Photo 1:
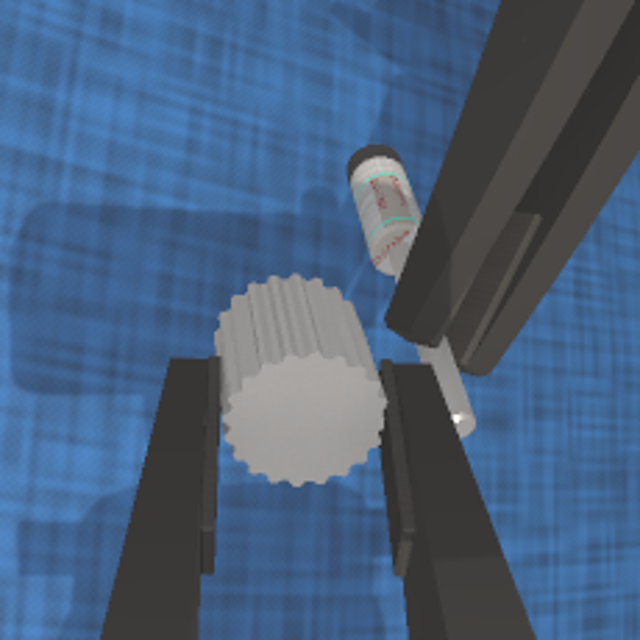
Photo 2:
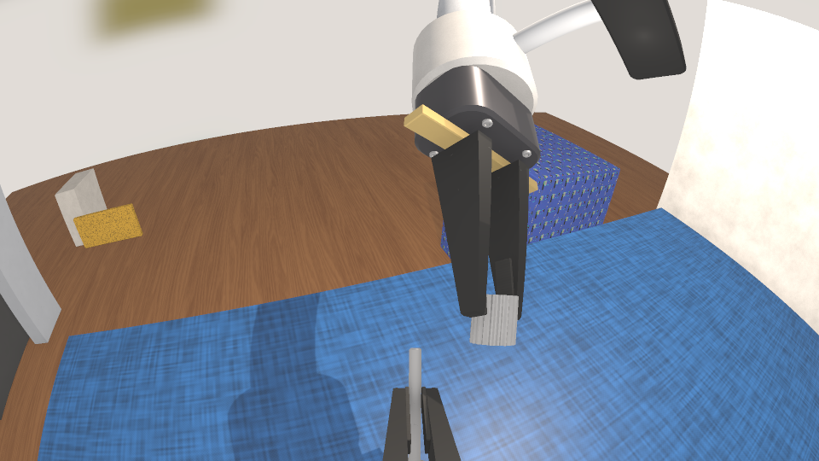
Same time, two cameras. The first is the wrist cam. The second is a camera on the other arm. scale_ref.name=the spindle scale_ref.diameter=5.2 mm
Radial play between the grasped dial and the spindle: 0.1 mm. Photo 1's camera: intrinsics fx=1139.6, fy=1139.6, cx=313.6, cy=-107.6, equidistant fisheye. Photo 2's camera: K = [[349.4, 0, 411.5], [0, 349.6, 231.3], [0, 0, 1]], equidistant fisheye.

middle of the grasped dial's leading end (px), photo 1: (287, 338)
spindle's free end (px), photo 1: (460, 429)
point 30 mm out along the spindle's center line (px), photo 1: (508, 574)
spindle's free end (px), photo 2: (415, 348)
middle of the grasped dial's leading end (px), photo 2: (492, 343)
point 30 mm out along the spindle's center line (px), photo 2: (415, 277)
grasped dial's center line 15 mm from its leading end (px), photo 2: (494, 308)
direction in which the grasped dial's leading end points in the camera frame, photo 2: [-0.08, 0.98, -0.20]
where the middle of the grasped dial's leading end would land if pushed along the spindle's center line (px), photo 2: (492, 346)
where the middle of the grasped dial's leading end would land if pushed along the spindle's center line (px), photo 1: (286, 332)
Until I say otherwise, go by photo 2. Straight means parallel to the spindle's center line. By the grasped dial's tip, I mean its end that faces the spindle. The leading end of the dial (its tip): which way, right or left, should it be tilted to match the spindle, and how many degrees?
Right, 4.8°
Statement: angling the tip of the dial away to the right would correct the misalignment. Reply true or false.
true
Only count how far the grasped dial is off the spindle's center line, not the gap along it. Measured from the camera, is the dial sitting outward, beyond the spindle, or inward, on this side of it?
Outward
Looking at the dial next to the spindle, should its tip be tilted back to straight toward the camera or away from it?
Its tip should be tilted back toward the camera.
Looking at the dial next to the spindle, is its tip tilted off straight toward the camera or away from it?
Its tip is tilted off away from the camera.
